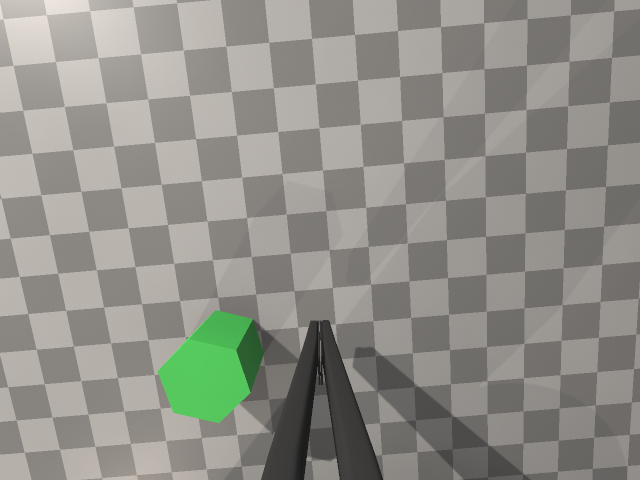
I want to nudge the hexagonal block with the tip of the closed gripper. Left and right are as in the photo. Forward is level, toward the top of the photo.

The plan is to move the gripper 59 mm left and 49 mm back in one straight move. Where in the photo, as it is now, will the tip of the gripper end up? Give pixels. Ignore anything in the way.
[211, 418]

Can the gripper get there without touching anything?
No
